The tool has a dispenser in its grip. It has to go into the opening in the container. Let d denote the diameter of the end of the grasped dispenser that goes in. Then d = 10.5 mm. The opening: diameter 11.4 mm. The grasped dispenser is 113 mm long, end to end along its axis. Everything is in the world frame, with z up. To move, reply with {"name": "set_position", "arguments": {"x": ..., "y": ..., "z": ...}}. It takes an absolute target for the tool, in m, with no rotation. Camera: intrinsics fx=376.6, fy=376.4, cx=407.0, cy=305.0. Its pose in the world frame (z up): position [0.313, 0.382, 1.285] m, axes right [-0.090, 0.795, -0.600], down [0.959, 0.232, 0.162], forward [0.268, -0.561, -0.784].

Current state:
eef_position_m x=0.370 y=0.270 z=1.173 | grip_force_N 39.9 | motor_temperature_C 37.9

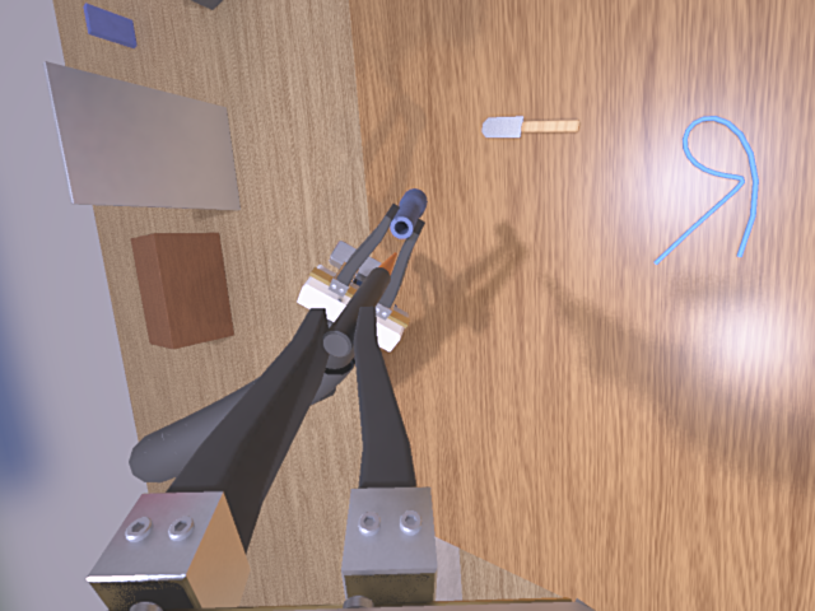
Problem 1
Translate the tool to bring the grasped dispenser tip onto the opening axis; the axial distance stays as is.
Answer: {"name": "set_position", "arguments": {"x": 0.369, "y": 0.266, "z": 1.175}}
